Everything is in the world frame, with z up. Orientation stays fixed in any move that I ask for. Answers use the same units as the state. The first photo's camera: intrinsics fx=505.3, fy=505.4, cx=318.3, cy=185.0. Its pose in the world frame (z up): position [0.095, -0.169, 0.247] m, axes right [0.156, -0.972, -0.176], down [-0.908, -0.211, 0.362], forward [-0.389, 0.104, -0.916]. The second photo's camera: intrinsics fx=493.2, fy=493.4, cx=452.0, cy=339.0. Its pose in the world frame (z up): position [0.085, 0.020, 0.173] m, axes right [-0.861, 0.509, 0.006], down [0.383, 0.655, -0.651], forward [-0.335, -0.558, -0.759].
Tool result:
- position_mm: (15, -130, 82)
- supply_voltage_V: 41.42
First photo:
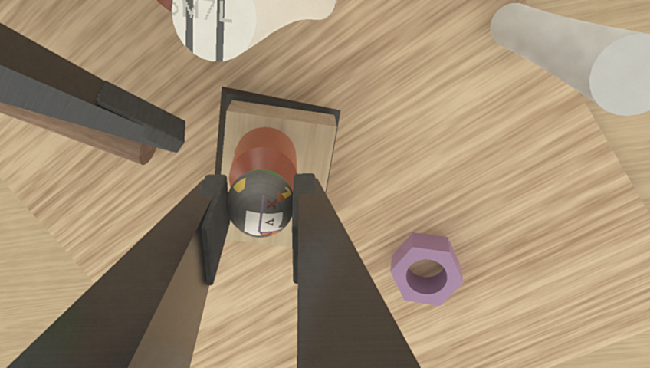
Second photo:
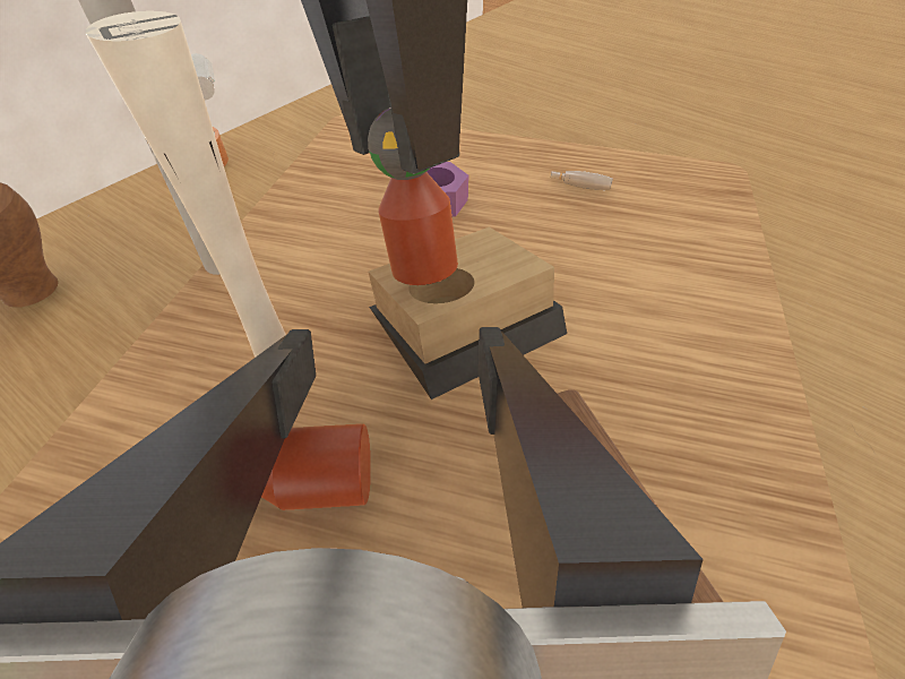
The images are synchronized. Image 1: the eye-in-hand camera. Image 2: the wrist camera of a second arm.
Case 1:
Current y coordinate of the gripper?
-130
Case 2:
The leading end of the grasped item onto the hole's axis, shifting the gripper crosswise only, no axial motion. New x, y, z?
(9, -129, 82)
